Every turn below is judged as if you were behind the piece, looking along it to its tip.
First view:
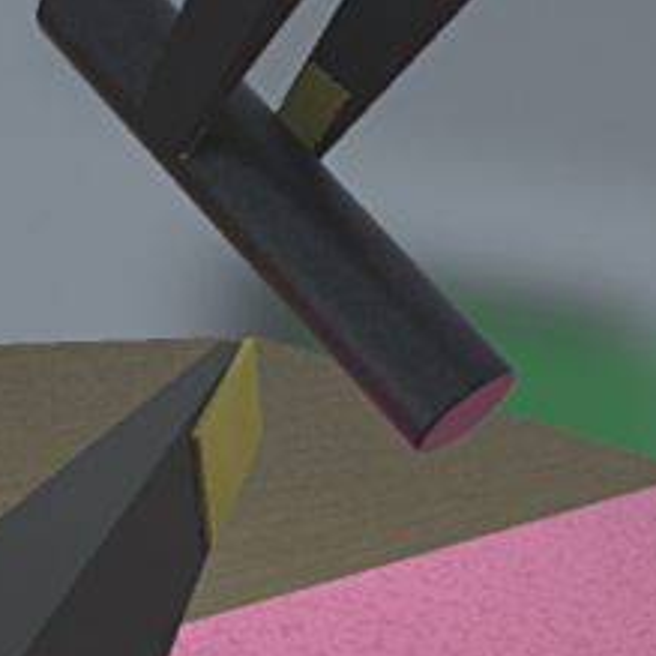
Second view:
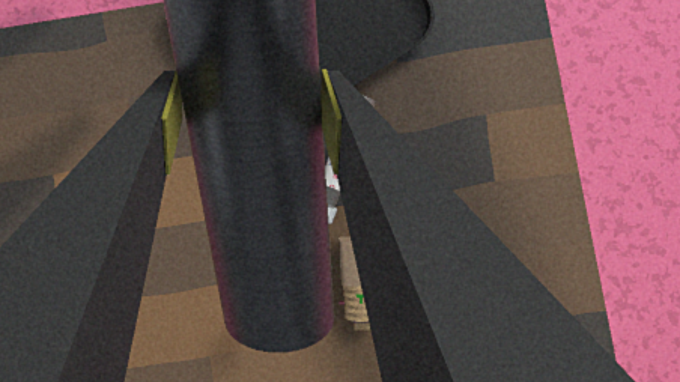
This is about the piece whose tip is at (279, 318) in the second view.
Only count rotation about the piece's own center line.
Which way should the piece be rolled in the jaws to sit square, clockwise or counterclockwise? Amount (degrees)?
Counterclockwise, 5°
